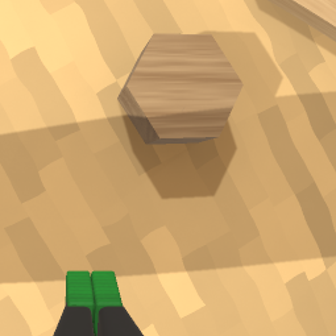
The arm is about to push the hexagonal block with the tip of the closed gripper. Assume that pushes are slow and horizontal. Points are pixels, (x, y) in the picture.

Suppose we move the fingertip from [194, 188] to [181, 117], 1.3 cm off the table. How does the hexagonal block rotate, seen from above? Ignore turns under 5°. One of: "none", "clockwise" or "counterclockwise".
none

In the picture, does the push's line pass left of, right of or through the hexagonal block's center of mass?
Through it

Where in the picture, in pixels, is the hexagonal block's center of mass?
[177, 91]

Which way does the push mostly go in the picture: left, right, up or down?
up
